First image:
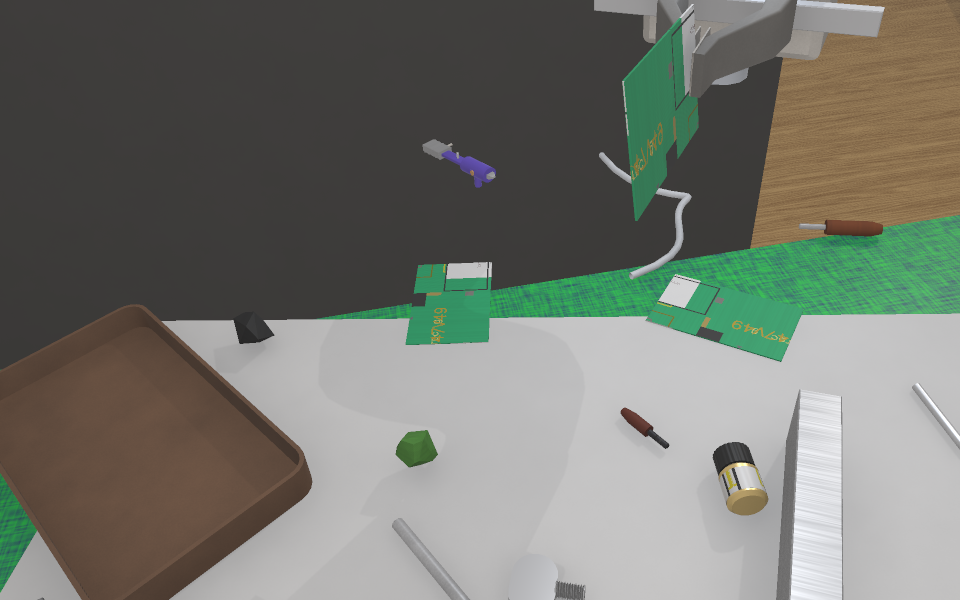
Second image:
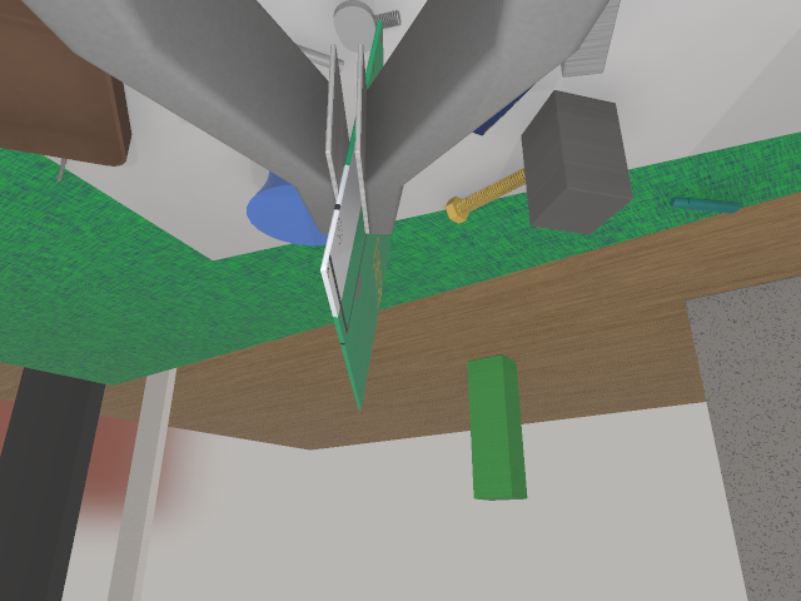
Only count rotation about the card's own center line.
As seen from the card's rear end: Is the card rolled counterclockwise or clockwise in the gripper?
Clockwise

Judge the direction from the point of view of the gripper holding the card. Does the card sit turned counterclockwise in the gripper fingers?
No

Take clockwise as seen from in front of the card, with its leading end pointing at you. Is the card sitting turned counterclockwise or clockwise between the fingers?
Counterclockwise

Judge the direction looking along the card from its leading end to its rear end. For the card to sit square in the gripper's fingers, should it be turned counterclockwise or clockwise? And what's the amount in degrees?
8° clockwise
